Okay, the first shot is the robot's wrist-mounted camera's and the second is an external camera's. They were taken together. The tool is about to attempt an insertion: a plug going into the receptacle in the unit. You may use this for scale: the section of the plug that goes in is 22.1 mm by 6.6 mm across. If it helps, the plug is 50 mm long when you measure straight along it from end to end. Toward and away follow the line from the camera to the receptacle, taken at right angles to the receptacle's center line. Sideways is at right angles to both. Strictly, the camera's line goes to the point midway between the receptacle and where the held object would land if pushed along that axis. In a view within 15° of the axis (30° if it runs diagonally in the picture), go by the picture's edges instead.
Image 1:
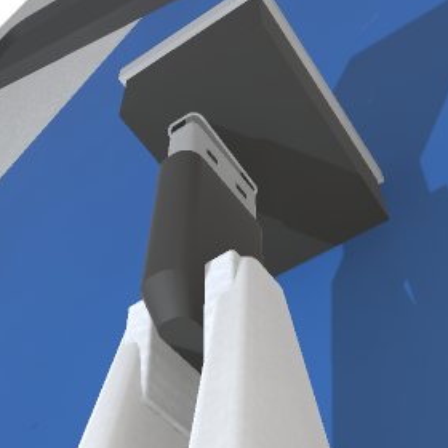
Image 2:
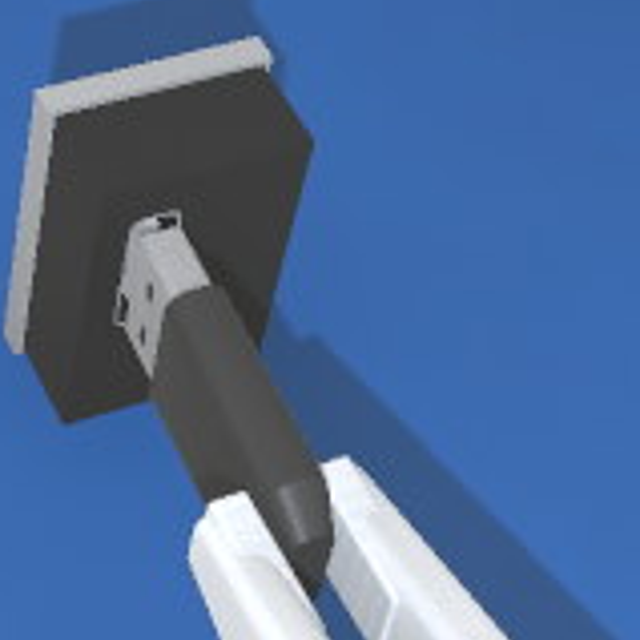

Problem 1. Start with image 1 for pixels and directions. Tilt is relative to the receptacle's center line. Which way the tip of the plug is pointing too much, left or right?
It points too much to the right.
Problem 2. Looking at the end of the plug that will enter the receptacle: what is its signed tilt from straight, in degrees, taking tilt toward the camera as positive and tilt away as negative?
2°
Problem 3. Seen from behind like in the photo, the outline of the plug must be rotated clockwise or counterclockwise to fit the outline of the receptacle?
clockwise
